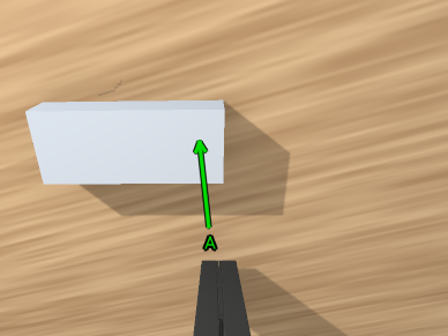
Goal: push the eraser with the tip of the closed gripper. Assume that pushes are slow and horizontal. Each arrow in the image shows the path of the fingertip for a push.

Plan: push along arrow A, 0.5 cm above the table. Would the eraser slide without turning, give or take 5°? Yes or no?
No
